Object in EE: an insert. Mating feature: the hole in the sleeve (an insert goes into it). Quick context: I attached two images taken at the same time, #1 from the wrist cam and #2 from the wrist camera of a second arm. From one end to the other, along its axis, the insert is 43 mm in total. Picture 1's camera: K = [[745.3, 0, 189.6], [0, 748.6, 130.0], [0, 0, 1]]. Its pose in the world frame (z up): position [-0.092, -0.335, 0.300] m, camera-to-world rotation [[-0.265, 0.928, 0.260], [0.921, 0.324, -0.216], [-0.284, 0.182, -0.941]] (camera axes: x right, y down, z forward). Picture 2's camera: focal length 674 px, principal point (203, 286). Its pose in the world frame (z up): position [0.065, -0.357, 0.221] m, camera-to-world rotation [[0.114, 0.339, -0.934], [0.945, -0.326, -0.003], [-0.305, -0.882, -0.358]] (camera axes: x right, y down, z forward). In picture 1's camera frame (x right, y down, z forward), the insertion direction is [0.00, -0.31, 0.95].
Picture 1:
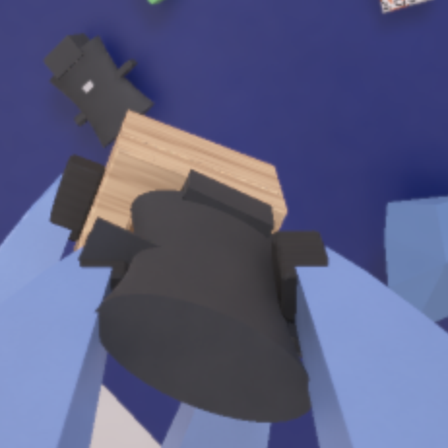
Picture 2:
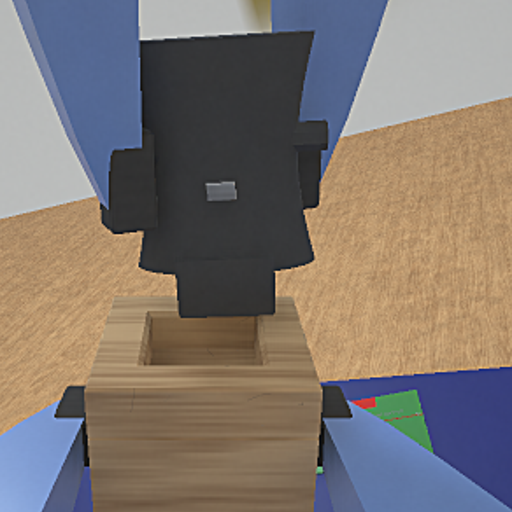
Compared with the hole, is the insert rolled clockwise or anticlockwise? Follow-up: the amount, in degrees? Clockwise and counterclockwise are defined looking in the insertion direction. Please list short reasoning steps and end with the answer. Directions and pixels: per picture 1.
Across its tip, its midline runs from (174, 205) to (250, 239)
Matched to the hole, that would run from (174, 207) to (251, 238)
So it's rolled about 3° clockwise
So: Clockwise, 3 degrees
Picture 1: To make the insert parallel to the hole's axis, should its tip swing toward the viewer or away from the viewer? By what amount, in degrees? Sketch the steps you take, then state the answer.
Tip at (212, 222)
30 mm back along its center line: (207, 307)
If it were straight, that would be at (218, 314)
The difference has a component of 6.6 px toward the viewer
At about 6.24 px/mm, that's 6.6 / 6.24 = 1.1 mm
Its tail end leans asin(1.1 / 30) = 2° that way, so its tip points away from the viewer
So: Toward, 2 degrees
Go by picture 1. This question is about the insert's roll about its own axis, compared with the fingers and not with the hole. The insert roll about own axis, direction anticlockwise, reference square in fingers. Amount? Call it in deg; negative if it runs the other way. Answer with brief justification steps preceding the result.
Across its tip, its midline runs from (174, 205) to (250, 239)
Square in the fingers, that would run from (171, 222) to (254, 223)
So it's rolled about 25° clockwise
So: -25
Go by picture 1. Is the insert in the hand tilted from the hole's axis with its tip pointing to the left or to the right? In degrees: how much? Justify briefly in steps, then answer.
Tip at (212, 222)
30 mm back along its center line: (207, 307)
If it were straight, that would be at (218, 314)
The difference has a component of 10.6 px to the left
At about 7.09 px/mm, that's 10.6 / 7.09 = 1.5 mm
Its tail end leans asin(1.5 / 30) = 3° that way, so its tip points to the right
So: Right, 3 degrees
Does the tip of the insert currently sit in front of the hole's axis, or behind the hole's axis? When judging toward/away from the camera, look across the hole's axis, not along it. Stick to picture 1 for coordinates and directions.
In front
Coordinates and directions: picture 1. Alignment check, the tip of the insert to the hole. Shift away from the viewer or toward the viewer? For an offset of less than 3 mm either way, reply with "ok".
Away
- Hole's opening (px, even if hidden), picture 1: (169, 257)
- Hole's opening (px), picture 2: (203, 335)
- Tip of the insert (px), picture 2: (227, 299)
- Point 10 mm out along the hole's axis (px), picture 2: (203, 278)
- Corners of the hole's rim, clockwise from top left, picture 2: (151, 312), (255, 312), (263, 363), (142, 363)
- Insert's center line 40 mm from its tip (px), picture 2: (215, 56)
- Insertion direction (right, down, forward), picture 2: [0.00, 0.92, 0.38]
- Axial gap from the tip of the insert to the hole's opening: 2.0 mm
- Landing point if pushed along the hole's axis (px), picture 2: (227, 309)
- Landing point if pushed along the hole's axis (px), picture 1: (212, 218)
